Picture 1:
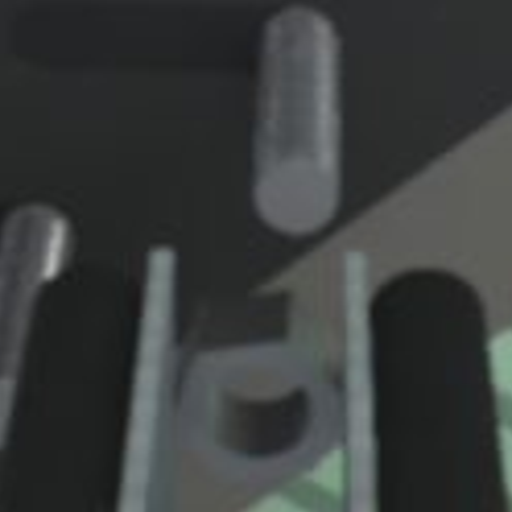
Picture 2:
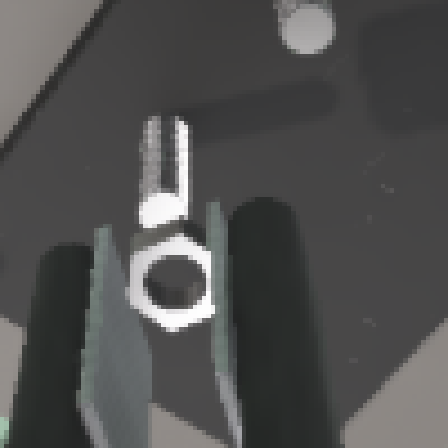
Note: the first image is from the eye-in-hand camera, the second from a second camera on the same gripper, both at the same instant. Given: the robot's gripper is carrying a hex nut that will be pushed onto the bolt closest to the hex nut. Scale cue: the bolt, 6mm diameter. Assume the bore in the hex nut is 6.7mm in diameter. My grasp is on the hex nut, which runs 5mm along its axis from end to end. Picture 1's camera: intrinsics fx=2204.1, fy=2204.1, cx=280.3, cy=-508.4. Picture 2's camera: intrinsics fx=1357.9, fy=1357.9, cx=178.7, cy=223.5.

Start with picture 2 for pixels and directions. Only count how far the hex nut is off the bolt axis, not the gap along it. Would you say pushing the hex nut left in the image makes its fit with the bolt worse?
No
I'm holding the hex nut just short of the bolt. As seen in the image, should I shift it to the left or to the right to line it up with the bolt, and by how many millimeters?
To the left, 1.6 mm
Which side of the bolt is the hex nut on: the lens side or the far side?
the lens side
